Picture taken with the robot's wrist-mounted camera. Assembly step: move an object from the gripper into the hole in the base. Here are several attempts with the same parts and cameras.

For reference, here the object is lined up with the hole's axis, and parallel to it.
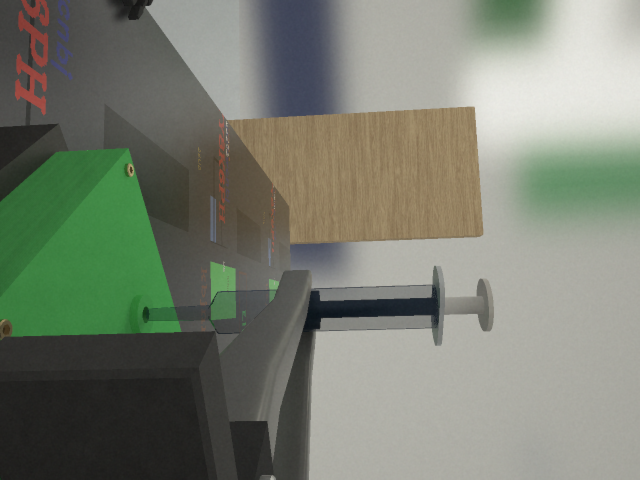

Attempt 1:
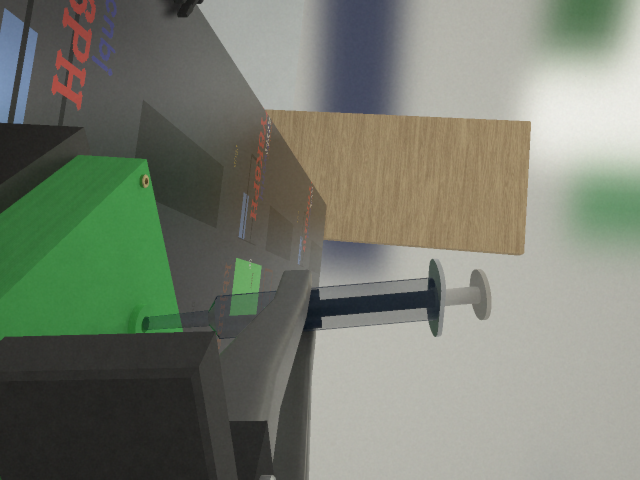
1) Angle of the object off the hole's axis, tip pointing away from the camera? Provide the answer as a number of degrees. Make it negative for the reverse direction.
-8
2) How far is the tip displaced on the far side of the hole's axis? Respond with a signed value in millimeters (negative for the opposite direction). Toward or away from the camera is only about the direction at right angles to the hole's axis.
-7.0
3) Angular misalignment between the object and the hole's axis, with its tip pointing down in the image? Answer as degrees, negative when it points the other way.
11
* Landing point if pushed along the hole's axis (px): [136, 322]
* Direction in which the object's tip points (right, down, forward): [-1.00, 0.08, -0.03]
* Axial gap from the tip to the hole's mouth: 3.0 mm

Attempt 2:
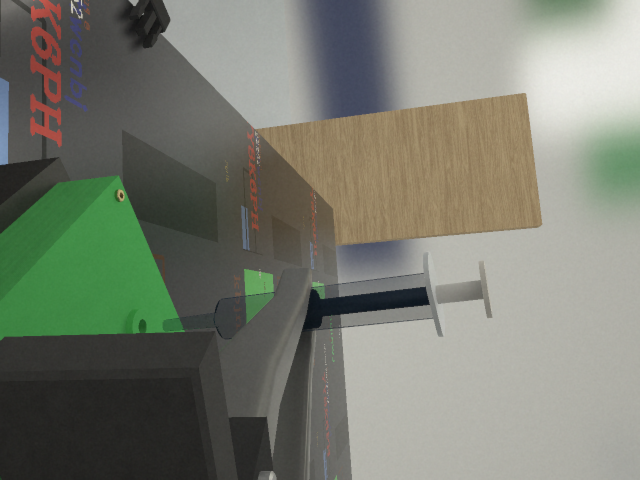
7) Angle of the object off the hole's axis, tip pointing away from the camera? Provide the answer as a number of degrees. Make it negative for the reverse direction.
8
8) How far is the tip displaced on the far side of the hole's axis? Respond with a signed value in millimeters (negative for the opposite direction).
-1.6
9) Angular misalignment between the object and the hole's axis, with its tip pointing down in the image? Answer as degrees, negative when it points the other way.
2
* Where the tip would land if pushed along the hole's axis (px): [140, 327]
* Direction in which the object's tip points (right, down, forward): [-0.94, 0.15, 0.31]
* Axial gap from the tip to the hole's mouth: 10.0 mm

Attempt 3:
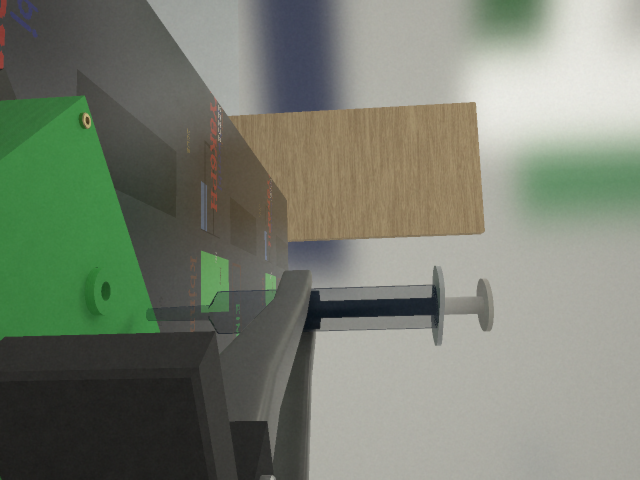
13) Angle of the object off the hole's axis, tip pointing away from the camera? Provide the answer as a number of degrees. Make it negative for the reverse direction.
0
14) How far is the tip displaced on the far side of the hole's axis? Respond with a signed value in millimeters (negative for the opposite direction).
27.0
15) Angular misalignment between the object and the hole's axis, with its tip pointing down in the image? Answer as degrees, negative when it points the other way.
0
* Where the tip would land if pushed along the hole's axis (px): [143, 314]
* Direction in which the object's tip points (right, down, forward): [-1.00, 0.04, 0.07]
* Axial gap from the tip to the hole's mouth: 1.6 mm

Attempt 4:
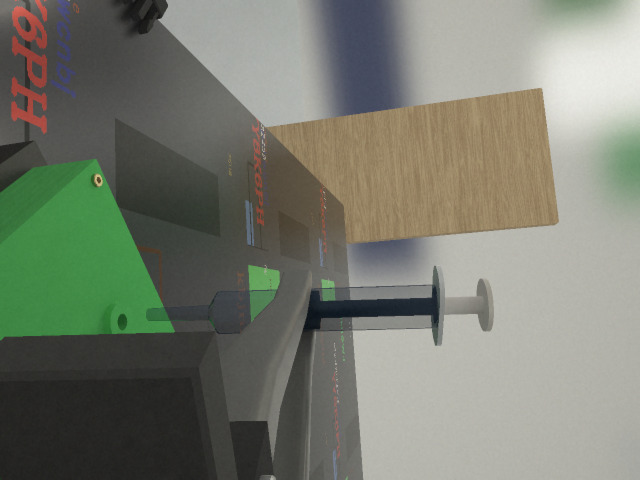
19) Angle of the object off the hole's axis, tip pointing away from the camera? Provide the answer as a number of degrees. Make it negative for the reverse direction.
-8
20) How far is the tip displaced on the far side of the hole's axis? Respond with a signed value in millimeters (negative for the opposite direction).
-0.2
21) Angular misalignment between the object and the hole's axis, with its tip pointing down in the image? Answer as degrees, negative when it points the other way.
-2
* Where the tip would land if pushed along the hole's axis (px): [122, 316]
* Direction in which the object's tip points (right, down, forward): [-1.00, 0.04, 0.07]
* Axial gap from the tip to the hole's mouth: 10.0 mm

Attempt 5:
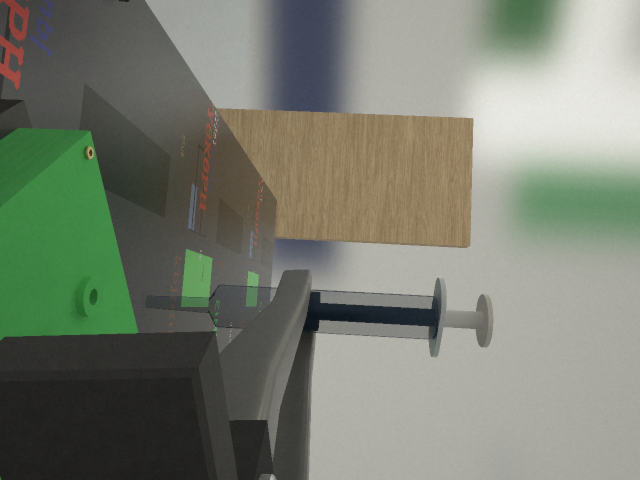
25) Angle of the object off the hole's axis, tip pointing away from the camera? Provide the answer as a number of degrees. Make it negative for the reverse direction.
0
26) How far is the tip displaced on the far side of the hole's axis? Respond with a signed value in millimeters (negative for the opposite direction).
-1.2
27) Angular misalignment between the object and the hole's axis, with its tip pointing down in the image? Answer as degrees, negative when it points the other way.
0
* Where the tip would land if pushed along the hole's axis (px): [91, 298]
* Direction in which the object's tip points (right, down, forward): [-1.00, -0.05, 0.06]
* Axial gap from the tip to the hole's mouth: 19.3 mm

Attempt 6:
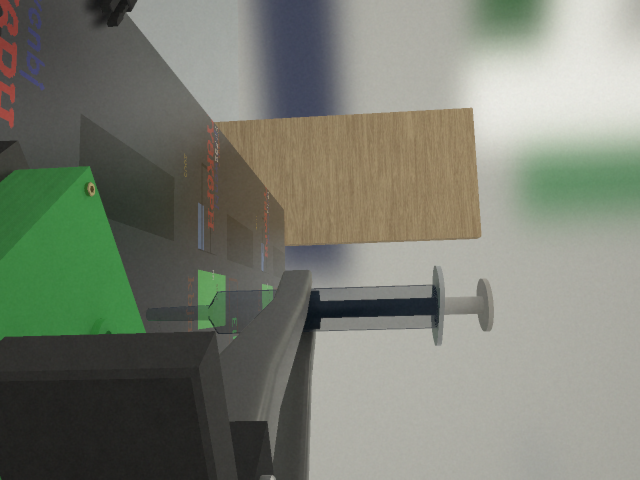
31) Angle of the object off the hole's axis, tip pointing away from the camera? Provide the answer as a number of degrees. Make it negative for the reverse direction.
0
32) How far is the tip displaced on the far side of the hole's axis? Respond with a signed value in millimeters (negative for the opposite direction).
6.7
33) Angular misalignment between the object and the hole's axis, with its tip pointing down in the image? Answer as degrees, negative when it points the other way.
0
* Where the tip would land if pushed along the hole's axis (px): [118, 315]
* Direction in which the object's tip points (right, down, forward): [-1.00, 0.04, 0.07]
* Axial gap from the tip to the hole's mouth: 10.4 mm

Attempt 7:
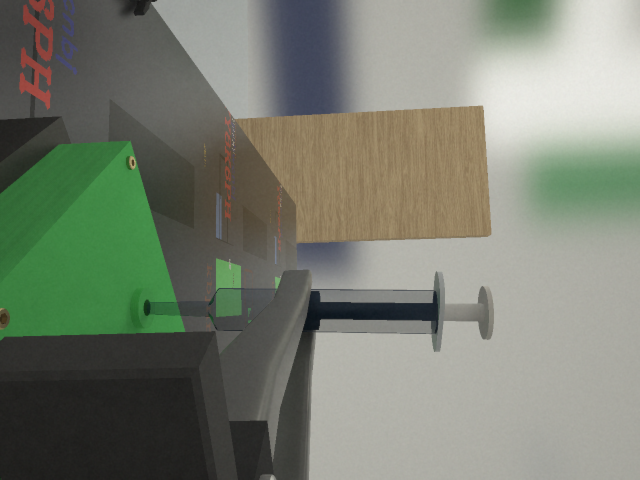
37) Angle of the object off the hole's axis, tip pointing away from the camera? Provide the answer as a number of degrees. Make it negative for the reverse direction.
0
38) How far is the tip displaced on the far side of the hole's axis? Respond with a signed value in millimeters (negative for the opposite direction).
1.3
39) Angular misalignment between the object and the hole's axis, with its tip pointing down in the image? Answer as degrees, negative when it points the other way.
-2
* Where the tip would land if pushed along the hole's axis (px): [148, 308]
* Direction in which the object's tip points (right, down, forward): [-1.00, 0.00, 0.09]
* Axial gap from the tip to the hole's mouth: 0.2 mm
